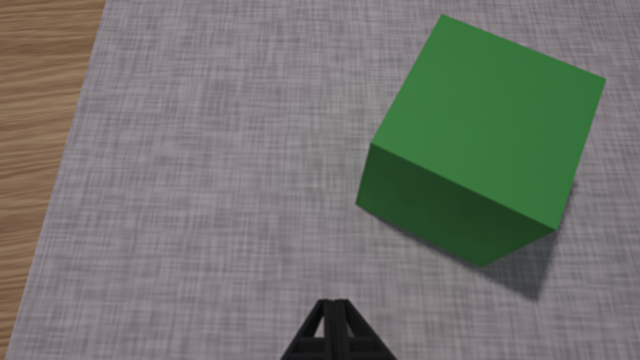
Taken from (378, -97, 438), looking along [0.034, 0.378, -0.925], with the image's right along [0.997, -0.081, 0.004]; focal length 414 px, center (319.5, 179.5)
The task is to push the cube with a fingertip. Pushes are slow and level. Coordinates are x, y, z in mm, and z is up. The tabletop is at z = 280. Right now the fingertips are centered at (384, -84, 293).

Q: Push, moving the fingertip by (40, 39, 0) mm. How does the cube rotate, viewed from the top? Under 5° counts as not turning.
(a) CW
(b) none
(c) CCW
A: b

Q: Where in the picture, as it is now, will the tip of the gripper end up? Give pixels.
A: (429, 190)
